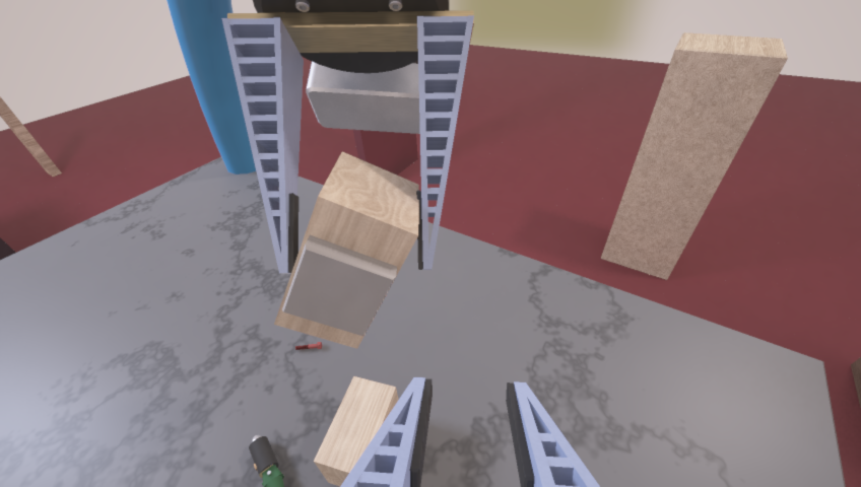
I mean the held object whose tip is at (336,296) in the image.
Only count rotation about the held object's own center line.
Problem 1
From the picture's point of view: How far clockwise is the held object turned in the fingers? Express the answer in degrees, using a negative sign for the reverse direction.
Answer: 26
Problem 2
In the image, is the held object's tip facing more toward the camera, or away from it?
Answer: Toward
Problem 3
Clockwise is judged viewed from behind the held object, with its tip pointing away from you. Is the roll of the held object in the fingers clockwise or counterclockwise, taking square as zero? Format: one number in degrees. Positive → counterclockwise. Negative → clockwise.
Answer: 26
